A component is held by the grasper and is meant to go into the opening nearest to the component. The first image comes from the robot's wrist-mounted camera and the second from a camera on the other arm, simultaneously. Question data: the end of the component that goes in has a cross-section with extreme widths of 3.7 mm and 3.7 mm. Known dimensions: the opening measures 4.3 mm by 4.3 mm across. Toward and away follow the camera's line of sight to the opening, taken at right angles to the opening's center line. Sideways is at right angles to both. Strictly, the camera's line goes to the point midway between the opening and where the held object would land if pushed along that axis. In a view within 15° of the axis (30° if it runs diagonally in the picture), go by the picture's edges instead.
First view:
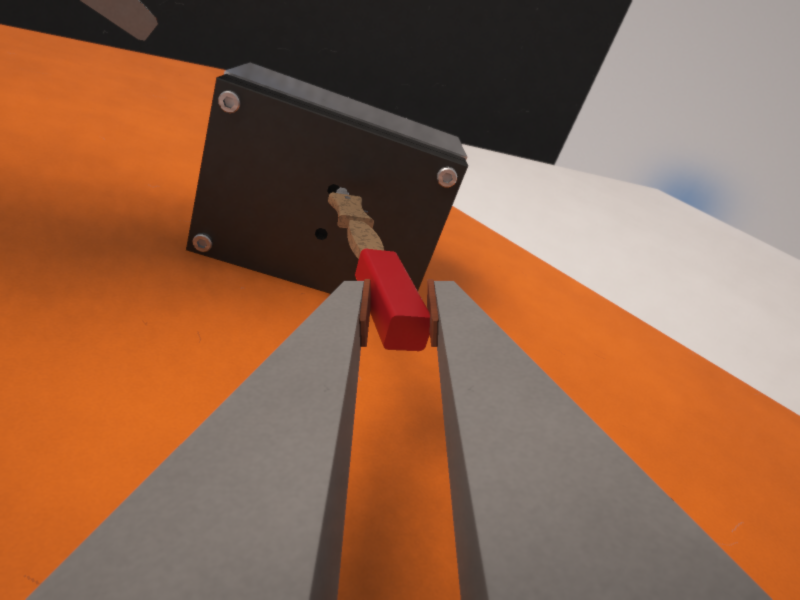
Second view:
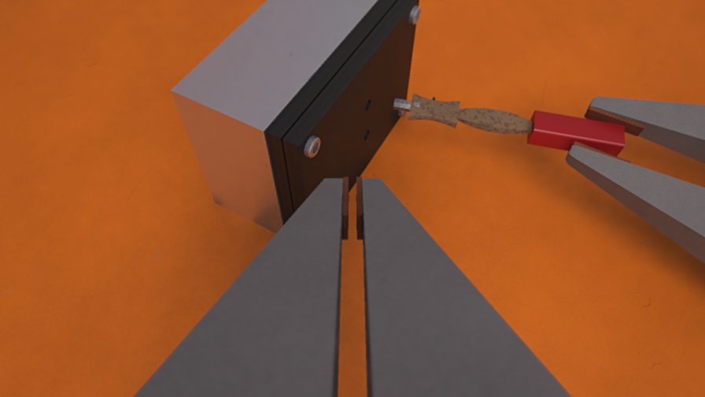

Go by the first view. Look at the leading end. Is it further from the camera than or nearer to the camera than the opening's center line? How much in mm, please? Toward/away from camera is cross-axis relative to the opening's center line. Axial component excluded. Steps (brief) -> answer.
The first view: leading end at (341, 193), opening at (334, 190)
The second view: leading end at (394, 103), opening at (368, 105)
Let g be the gap along the axis, d the offset away from the first view's camera, and s the offset to the right in the first view
s ≈ 2.6 mm
In the first view it looks -0.1 mm out along the axis: 0.3 g + 0.95 d - 0.02 s = -0.1
In the second view it looks 8.4 mm out along the axis: 0.95 g + 0.22 d + 0.22 s = 8.4
Solving: g = 8.9 mm, d = -2.9 mm
Answer: nearer, 2.9 mm

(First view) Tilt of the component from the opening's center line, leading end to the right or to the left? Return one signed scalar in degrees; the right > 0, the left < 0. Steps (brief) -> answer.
Leading end at (341, 193)
50 mm back along its center line: (378, 269)
If it were straight, that would be at (322, 253)
The difference has a component of 58.4 px to the right
At about 4.17 px/mm, that's 58.4 / 4.17 = 14.0 mm
Its tail end leans asin(14.0 / 50) = 16° that way, so its leading end points to the left
Answer: -16

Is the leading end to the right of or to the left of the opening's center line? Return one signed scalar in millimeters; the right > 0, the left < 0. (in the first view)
+2.6
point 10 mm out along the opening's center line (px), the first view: (330, 199)
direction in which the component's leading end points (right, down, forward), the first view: [-0.26, -0.53, 0.80]
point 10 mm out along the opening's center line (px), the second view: (392, 115)
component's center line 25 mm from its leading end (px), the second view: (464, 115)
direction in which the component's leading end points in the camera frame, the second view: [-0.98, -0.19, 0.11]
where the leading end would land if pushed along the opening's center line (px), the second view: (371, 94)
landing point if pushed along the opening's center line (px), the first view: (344, 185)
